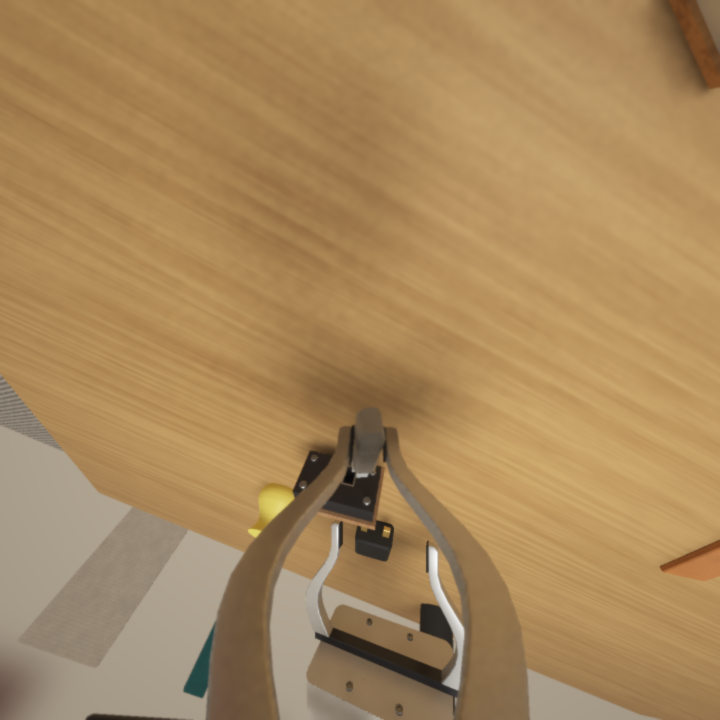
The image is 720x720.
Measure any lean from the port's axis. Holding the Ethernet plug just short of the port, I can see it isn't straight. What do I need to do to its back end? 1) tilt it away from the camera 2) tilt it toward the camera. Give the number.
1
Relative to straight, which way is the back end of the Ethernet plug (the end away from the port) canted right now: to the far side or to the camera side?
Camera side
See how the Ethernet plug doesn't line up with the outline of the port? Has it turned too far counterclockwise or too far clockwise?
counterclockwise
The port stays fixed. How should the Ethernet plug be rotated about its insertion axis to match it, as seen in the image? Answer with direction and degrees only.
clockwise 19.3 degrees
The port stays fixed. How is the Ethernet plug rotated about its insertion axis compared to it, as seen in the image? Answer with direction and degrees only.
counterclockwise 19.3 degrees
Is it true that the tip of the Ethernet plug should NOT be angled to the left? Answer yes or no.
yes
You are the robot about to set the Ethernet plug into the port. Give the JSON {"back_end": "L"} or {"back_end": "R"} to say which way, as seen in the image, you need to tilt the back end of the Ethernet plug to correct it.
{"back_end": "L"}
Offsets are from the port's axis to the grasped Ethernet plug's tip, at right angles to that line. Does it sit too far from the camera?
No.
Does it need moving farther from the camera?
Yes.
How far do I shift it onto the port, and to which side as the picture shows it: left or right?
7.2 mm to the left
